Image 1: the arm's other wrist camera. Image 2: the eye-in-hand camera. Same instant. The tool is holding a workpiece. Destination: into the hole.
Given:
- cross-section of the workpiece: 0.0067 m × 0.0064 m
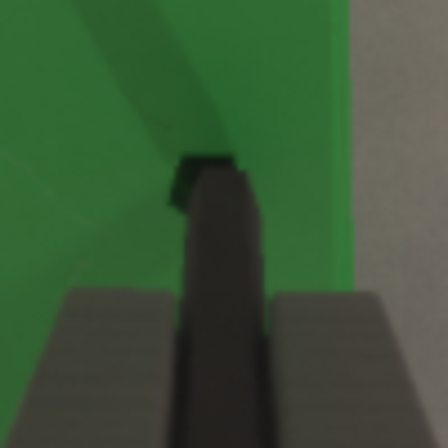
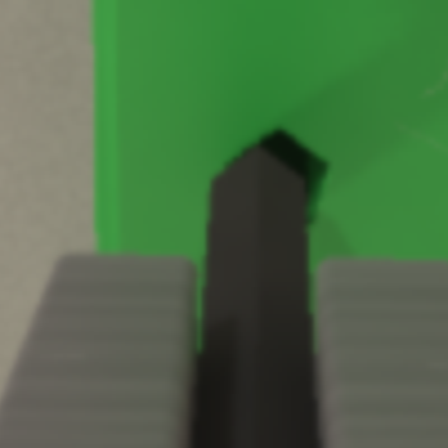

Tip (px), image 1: [223, 200]
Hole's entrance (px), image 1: [207, 189]
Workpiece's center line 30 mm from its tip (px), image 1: [222, 372]
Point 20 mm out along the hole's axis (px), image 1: [203, 287]
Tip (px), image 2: [257, 195]
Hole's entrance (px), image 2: [278, 183]
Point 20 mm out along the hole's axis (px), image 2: [281, 322]
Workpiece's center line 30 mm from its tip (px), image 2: [255, 430]
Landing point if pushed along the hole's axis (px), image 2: [257, 181]
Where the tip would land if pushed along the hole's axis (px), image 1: [223, 191]

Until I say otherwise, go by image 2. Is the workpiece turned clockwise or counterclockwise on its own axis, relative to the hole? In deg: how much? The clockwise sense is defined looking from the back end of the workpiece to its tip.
Clockwise, 1 deg

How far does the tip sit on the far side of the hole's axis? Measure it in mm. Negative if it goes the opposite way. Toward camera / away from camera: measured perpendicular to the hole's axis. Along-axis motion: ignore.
-0.1

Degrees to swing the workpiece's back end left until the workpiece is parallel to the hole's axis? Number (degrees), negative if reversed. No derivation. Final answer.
0
